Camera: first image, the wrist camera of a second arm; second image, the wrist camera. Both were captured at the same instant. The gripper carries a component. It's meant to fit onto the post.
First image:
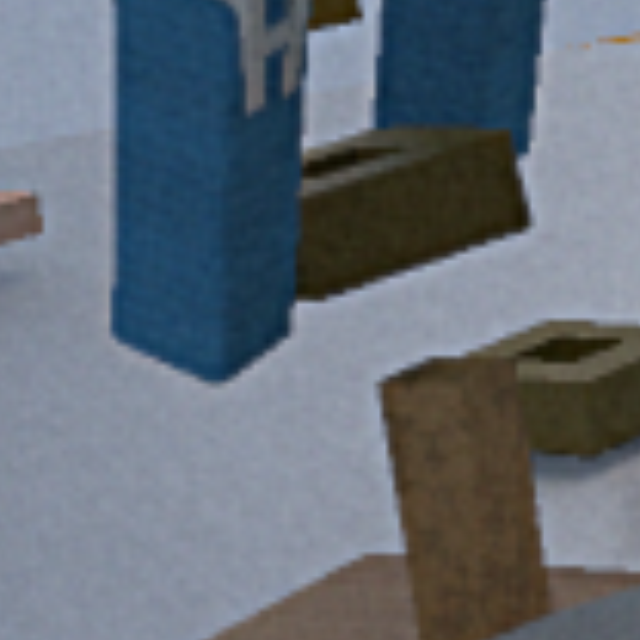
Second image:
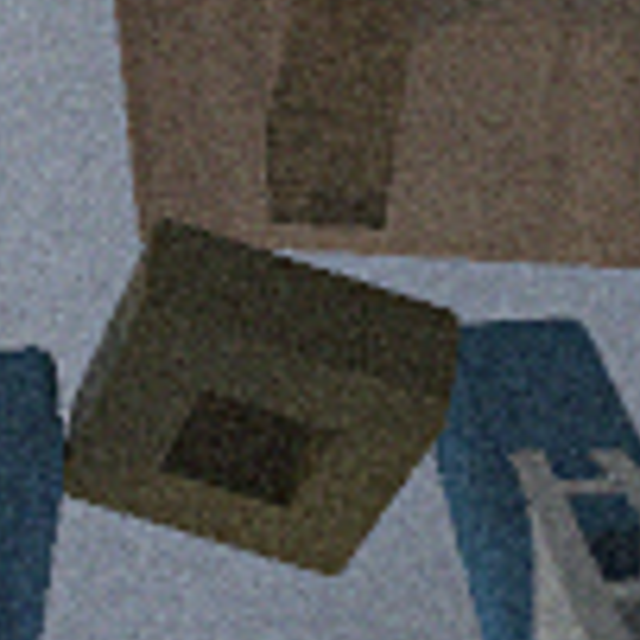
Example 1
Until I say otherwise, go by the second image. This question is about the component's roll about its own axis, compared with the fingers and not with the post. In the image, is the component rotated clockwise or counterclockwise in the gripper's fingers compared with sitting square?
clockwise

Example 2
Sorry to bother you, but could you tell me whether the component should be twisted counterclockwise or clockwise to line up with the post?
Counterclockwise

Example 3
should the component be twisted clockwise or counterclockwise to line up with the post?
counterclockwise

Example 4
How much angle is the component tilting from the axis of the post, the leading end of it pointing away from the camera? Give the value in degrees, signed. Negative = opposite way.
-5

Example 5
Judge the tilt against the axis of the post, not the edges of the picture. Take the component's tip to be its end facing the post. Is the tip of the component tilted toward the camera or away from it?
toward

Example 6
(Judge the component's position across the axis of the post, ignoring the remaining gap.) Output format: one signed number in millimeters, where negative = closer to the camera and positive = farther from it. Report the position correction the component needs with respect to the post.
-9

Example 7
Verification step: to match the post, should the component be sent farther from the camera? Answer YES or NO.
NO

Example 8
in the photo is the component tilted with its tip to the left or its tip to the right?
left

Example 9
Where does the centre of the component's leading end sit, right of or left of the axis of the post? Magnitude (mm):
left, 2 mm

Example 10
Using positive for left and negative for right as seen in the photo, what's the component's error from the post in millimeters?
+2 mm
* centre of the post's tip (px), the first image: [446, 370]
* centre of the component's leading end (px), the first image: [361, 260]
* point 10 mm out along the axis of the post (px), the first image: [423, 226]
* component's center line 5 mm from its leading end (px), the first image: [342, 190]
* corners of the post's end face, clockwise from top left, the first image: [376, 382], [433, 355], [515, 358], [459, 385]
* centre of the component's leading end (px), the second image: [258, 358]
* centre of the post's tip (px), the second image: [325, 180]
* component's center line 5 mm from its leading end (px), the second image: [249, 424]
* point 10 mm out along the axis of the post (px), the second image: [304, 293]
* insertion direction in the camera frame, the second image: [0.20, -0.67, 0.71]
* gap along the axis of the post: 7 mm
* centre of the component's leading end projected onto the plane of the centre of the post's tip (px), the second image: [273, 284]
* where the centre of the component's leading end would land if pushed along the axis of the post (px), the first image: [376, 353]
